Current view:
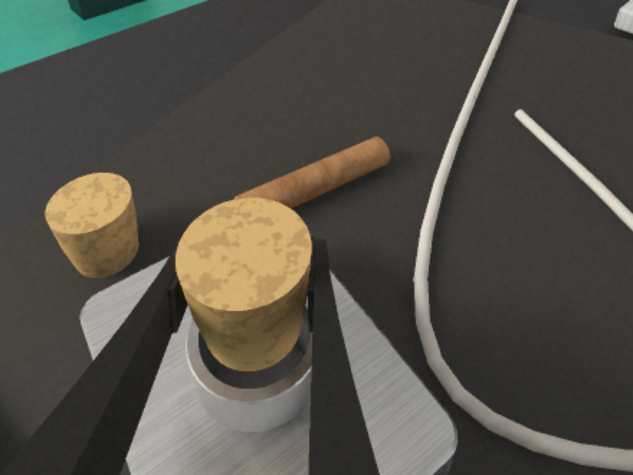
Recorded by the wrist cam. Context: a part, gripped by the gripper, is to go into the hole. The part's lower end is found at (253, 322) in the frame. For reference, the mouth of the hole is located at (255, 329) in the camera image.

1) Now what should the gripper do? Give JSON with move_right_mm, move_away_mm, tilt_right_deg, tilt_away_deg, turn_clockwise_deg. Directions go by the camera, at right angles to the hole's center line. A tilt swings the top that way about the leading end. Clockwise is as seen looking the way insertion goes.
{"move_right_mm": 0.2, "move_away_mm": 0.3, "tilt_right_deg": 0, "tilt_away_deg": 0, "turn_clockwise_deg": 0}
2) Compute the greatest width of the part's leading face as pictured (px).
100 px
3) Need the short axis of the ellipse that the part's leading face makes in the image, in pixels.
88 px
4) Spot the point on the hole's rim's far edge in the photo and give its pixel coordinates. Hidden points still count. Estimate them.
(249, 281)
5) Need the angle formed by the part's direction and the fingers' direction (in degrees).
69°
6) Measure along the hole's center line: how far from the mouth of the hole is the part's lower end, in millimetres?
3.7 mm
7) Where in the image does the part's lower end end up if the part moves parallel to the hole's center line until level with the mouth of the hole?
(254, 330)
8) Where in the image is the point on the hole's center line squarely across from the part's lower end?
(254, 321)
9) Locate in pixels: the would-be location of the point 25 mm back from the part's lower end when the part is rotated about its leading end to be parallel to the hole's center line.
(244, 254)
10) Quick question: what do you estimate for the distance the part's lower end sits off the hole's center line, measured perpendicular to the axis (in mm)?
0.3 mm
